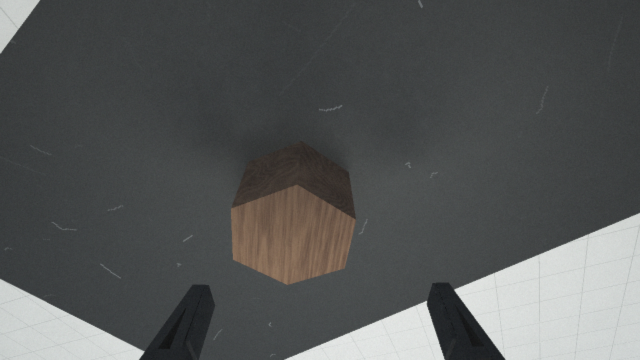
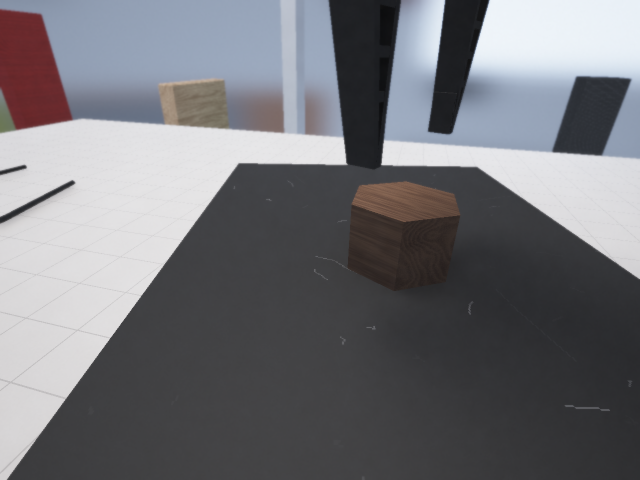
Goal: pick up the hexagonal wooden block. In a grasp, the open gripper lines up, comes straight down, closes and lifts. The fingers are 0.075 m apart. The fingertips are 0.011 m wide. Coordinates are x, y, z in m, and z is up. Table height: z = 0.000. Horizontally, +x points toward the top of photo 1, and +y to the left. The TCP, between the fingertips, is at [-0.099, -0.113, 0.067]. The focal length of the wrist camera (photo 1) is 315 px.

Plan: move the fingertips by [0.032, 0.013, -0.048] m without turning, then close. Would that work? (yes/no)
no
